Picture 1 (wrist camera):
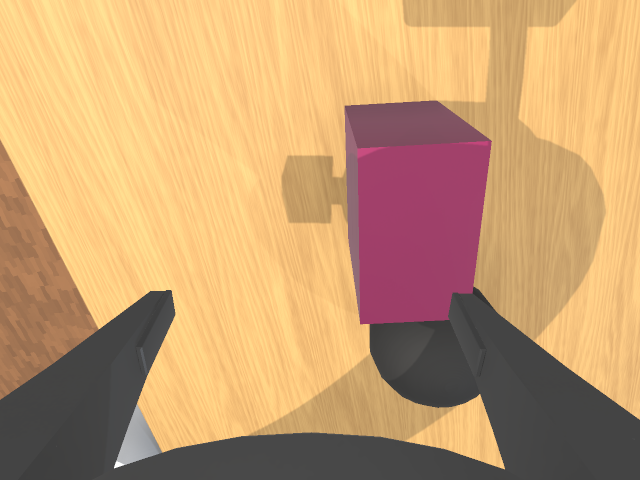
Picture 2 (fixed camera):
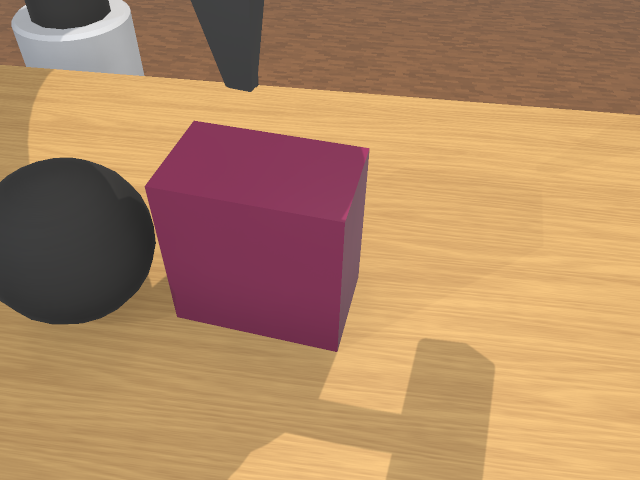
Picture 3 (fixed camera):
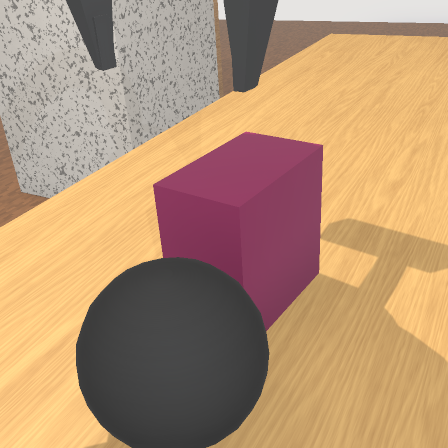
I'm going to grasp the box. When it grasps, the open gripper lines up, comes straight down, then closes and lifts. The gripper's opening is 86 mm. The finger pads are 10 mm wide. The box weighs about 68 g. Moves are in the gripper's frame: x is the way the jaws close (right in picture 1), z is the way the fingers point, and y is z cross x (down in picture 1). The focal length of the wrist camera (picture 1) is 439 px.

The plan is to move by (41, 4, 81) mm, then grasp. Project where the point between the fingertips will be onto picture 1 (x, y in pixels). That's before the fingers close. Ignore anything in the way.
(397, 212)

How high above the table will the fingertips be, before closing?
33 mm

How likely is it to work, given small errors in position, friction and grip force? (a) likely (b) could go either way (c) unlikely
a

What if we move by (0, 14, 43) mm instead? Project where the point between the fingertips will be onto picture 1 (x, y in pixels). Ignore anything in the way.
(312, 268)

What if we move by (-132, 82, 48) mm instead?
(42, 380)

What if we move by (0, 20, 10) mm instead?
(312, 331)

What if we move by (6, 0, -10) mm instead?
(331, 322)

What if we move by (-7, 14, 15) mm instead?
(293, 310)

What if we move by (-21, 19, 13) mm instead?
(254, 324)

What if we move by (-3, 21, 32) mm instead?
(305, 298)
